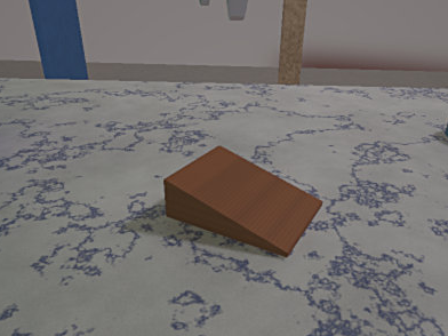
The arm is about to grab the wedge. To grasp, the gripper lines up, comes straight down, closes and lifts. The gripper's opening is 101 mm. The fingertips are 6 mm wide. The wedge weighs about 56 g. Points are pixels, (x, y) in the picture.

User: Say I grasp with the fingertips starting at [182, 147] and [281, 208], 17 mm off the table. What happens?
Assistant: It slips out of the fingers as they lift.
